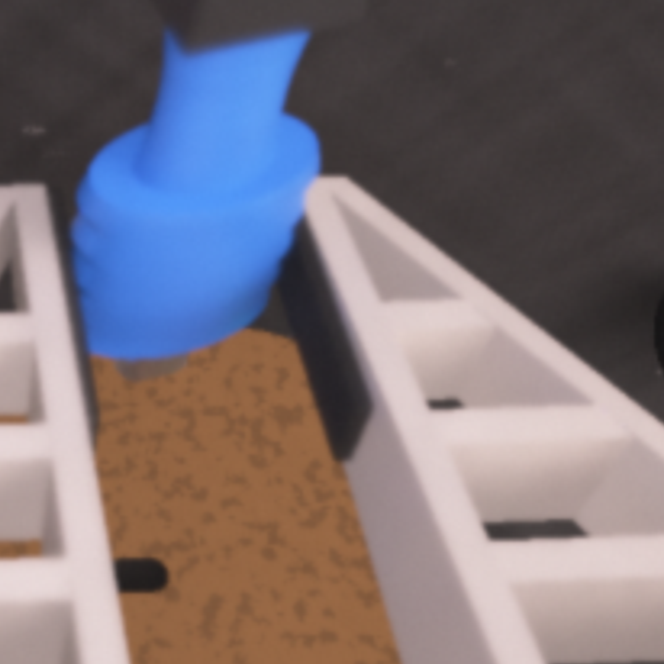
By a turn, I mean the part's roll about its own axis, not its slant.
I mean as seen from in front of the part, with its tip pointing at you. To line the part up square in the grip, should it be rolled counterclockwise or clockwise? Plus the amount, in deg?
counterclockwise, 12 degrees
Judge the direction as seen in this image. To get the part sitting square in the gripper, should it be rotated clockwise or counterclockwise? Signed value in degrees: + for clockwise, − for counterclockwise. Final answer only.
12
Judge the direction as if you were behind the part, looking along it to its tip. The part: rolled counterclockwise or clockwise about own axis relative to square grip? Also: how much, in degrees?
counterclockwise, 12 degrees
